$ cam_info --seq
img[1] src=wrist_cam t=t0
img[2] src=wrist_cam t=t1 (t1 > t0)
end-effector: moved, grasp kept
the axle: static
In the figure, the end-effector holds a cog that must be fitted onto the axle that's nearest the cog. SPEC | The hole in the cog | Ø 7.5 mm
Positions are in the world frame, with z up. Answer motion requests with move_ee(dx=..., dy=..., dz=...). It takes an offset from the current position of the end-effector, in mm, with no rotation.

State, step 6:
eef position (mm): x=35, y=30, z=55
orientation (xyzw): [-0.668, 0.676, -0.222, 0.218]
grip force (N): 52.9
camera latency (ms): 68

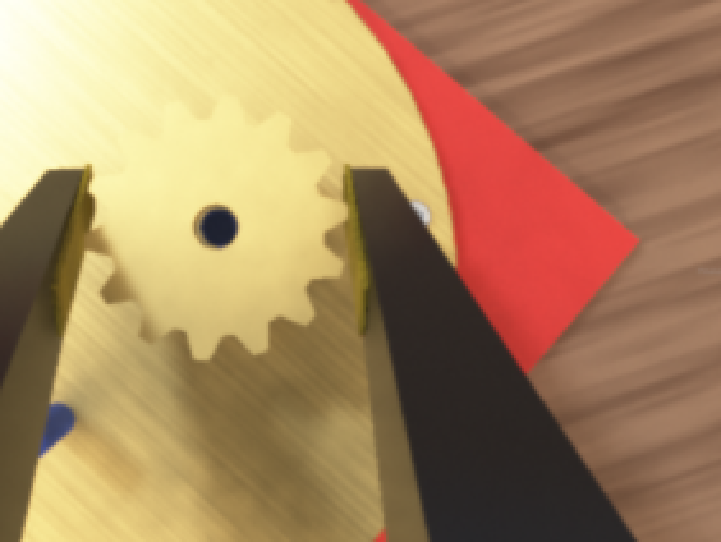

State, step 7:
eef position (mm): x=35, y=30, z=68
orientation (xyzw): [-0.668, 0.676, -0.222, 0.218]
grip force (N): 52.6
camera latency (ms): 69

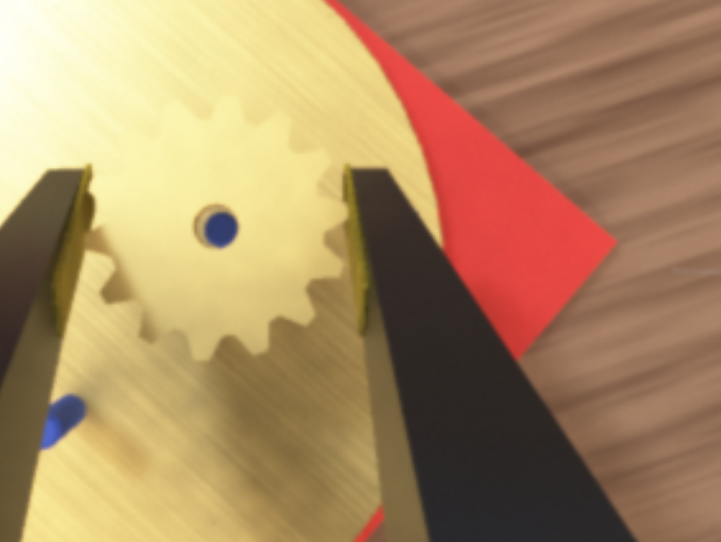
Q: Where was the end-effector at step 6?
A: x=35, y=30, z=55
